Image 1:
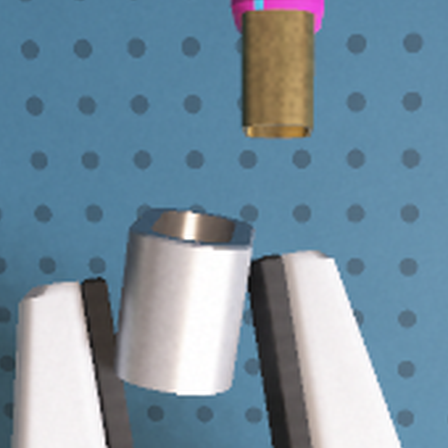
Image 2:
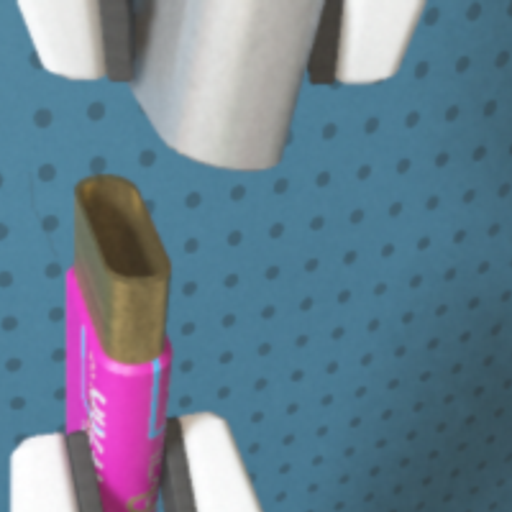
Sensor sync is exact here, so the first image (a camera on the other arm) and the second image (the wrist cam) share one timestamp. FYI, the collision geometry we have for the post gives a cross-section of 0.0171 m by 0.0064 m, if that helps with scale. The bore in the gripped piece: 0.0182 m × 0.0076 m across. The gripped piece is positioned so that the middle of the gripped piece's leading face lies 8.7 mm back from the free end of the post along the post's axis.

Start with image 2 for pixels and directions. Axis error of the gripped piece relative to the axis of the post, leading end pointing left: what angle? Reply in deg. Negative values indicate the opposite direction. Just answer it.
+6
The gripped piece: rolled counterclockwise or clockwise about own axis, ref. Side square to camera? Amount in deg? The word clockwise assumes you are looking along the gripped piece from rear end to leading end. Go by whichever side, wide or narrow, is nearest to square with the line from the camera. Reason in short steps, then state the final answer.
Across its leading end, its midline runs from (140, 108) to (257, 120)
Square to the camera, that would run from (138, 98) to (261, 131)
So it's rolled about 23° counterclockwise
Final answer: 23° counterclockwise
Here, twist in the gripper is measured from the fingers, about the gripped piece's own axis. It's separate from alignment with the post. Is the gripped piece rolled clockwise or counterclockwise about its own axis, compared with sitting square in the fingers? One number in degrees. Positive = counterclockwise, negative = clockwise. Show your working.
Across its leading end, its midline runs from (140, 108) to (257, 120)
Square in the fingers, that would run from (137, 99) to (261, 129)
So it's rolled about 19° counterclockwise
Final answer: +19
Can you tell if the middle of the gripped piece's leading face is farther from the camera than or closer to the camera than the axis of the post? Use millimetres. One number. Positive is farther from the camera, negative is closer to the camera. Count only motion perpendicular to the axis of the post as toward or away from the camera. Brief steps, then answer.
Image 2: leading end at (200, 114), post at (121, 227)
Image 1: leading end at (195, 225), post at (277, 132)
Let g be the gap along the axis, d the offset away from image 2's camera, and s the offset to the right in image 2
s ≈ 6.5 mm
In image 2 it looks 10.4 mm out along the axis: 0.81 g + 0.58 d - 0.02 s = 10.4
In image 1 it looks 8.9 mm out along the axis: 1.0 g + 0.07 d - 0.02 s = 8.9
Solving: g = 8.6 mm, d = 6.1 mm
Final answer: +6.1
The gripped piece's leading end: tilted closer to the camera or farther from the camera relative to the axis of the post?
Closer
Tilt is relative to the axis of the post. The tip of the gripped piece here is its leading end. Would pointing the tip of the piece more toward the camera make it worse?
Yes
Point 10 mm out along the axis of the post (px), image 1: (277, 240)
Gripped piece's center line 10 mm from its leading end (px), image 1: (182, 323)
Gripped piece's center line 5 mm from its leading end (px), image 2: (211, 58)
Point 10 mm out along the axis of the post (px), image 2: (126, 129)
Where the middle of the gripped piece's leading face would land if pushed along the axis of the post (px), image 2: (191, 197)
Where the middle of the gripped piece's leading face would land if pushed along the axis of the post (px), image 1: (194, 135)
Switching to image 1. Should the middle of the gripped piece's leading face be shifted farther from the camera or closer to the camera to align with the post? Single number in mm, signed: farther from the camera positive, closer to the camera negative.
-3.9
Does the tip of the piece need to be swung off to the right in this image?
No.
